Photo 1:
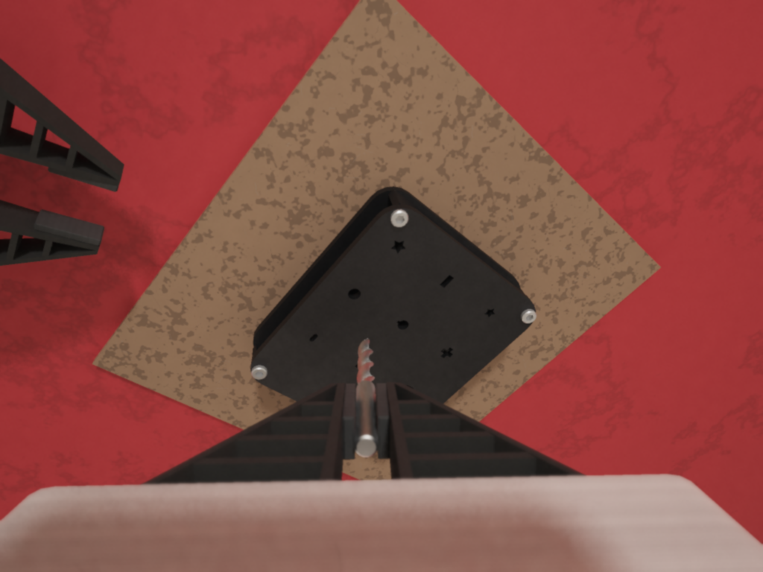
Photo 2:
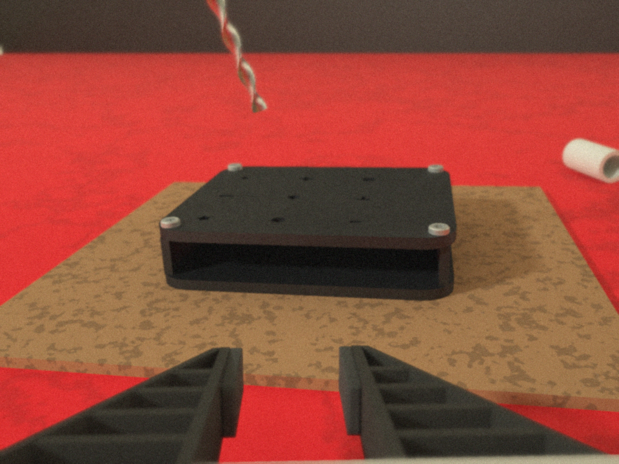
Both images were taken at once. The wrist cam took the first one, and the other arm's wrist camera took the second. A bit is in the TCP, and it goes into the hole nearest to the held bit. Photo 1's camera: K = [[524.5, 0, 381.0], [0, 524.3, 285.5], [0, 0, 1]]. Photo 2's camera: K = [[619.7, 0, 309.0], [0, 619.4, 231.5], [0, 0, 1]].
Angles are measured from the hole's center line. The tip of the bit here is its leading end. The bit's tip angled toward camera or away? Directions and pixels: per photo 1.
away
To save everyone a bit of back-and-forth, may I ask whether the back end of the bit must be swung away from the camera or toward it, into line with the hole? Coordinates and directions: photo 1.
Away
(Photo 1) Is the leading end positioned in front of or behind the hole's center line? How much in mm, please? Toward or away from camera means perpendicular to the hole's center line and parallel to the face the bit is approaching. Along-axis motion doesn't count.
In front, 4.2 mm
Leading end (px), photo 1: (365, 345)
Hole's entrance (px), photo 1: (354, 294)
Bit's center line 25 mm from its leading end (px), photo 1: (365, 371)
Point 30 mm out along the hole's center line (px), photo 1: (363, 342)
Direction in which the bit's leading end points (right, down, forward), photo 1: [-0.03, -0.18, 0.98]
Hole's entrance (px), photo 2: (278, 219)
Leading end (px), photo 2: (259, 110)
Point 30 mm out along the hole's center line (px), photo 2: (273, 129)
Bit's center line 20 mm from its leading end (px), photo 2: (235, 49)
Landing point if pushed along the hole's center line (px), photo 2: (267, 222)
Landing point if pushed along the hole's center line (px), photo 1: (353, 284)
